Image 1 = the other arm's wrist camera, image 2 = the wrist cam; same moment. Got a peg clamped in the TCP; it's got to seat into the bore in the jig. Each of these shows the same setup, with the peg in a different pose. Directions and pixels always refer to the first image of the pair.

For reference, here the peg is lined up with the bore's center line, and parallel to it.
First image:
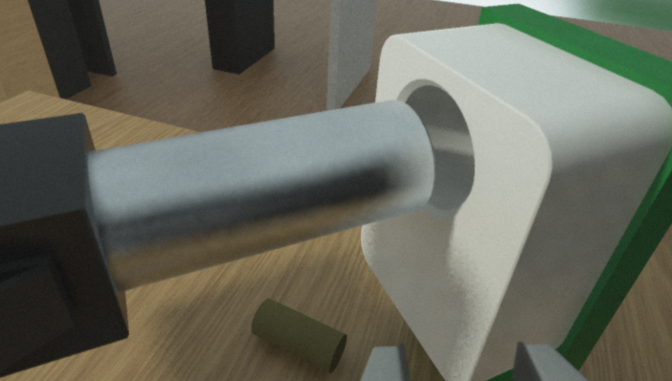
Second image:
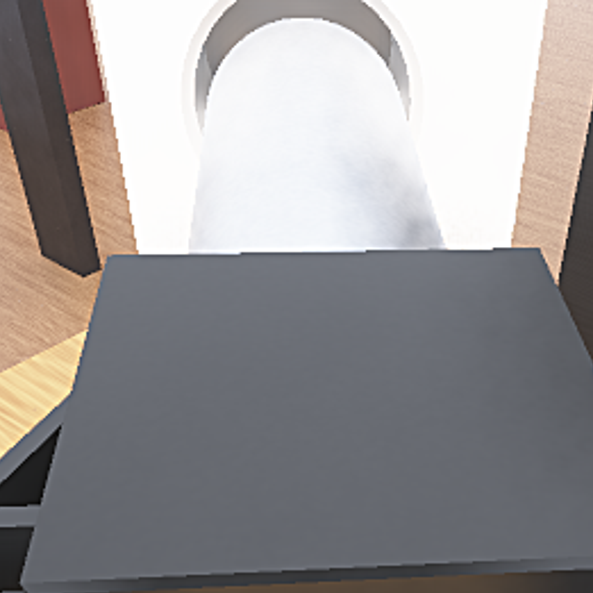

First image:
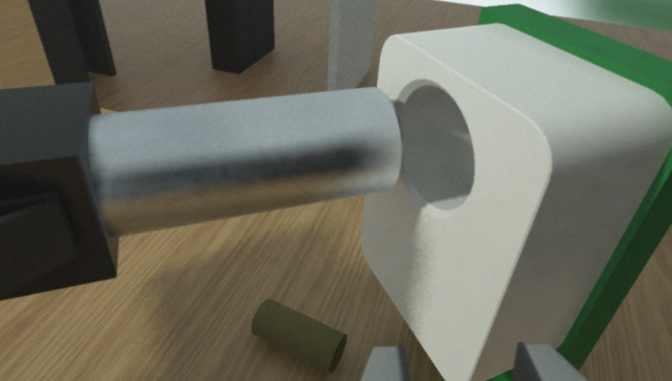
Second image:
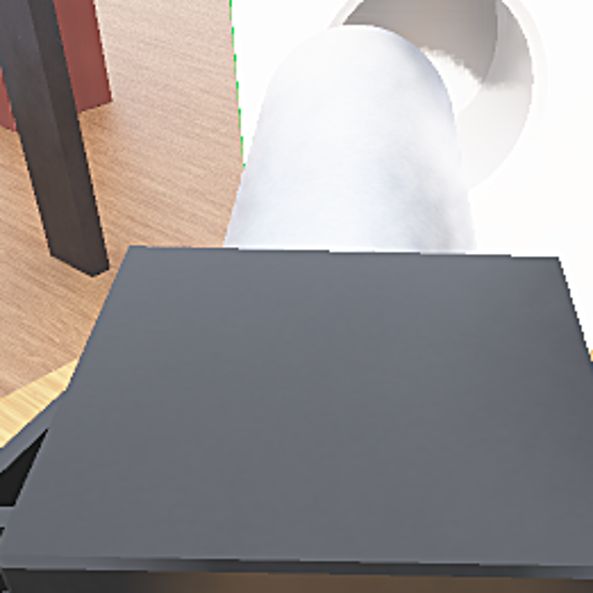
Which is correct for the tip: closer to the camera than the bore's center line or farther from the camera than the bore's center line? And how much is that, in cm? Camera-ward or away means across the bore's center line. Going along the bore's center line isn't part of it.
farther, 1.11 cm
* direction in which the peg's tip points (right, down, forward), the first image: [0.95, -0.14, 0.29]
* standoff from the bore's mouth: 0.72 cm
